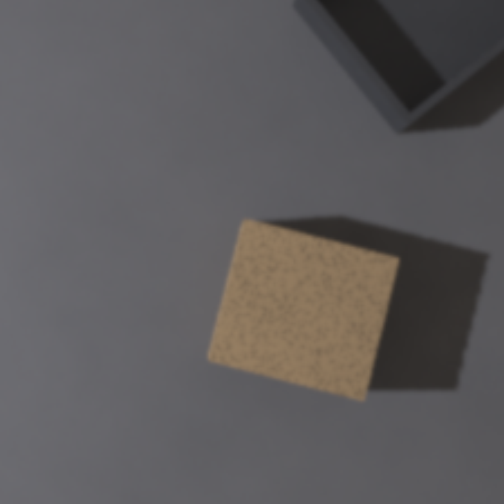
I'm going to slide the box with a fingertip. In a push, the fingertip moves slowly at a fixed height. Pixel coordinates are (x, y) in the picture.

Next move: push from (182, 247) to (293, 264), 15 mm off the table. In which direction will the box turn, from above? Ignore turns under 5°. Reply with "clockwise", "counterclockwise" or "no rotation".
clockwise
